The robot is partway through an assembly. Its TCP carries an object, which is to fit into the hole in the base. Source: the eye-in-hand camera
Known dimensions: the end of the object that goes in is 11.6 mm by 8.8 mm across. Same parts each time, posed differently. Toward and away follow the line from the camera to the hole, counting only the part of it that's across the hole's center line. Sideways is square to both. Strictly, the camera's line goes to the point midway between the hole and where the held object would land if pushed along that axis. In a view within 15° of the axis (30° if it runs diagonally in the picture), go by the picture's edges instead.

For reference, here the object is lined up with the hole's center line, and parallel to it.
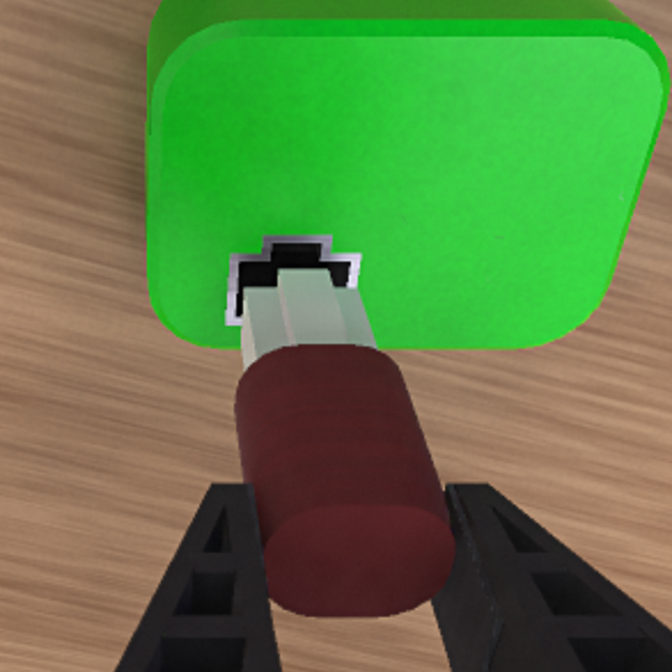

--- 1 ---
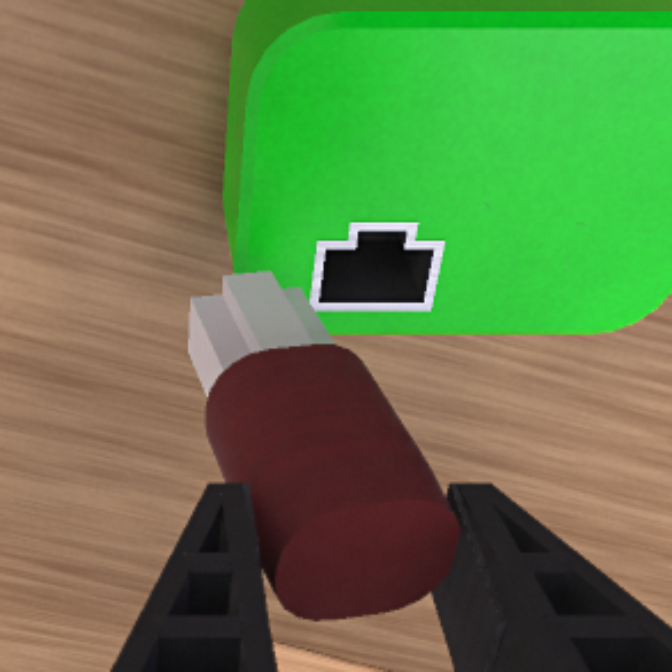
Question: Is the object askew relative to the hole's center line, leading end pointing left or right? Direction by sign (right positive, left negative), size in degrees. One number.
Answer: -10

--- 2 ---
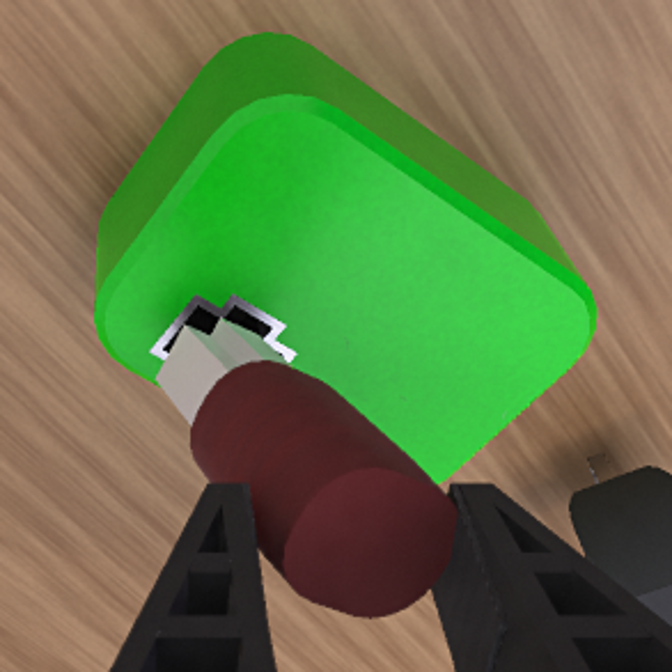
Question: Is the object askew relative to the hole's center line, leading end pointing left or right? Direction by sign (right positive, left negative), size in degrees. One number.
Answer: -17

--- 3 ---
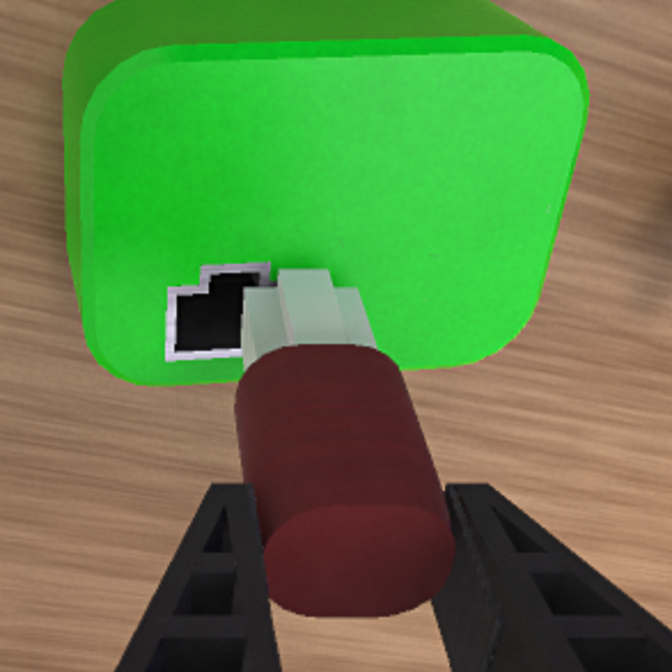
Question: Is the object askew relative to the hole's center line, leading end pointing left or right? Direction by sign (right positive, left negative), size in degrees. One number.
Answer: 8
